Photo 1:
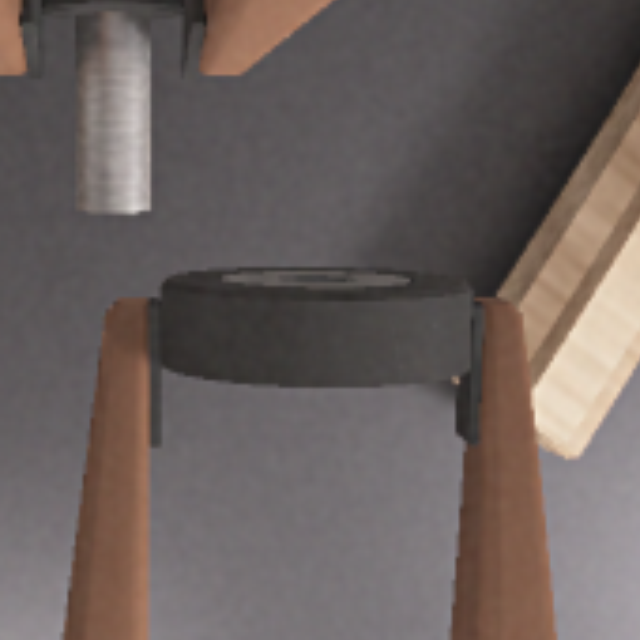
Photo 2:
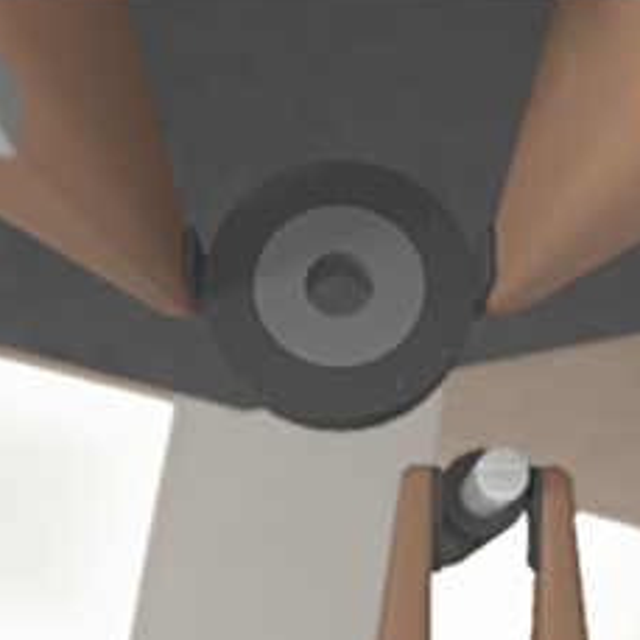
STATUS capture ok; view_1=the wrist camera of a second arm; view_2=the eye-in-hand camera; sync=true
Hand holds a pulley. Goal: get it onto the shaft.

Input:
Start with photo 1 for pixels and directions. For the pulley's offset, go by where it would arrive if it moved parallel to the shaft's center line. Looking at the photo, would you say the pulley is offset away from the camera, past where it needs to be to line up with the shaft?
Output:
Yes
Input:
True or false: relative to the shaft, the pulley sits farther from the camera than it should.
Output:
True
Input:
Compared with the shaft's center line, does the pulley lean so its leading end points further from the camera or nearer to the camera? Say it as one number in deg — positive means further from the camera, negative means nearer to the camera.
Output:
0
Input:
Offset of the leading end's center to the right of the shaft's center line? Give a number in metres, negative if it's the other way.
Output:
0.023
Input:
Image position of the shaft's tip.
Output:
(112, 210)
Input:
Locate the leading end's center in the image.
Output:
(316, 278)
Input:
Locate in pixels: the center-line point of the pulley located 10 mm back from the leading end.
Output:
(315, 360)
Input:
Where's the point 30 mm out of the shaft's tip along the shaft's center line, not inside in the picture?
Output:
(112, 492)
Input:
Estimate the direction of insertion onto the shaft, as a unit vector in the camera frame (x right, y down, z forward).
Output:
[0.00, -0.99, -0.10]
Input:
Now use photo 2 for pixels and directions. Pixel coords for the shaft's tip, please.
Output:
(501, 474)
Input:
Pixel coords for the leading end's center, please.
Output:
(339, 306)
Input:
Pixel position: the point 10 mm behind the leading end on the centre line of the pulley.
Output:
(339, 285)
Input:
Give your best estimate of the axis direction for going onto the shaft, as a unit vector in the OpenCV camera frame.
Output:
[-0.01, 0.14, 0.99]
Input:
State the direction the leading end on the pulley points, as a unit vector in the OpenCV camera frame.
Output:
[-0.01, 0.14, 0.99]
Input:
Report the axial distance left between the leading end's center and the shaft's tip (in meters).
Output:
0.009 m
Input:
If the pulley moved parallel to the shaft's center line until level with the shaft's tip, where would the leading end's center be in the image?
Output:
(339, 324)
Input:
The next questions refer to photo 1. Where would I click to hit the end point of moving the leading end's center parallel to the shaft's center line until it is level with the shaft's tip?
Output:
(317, 203)
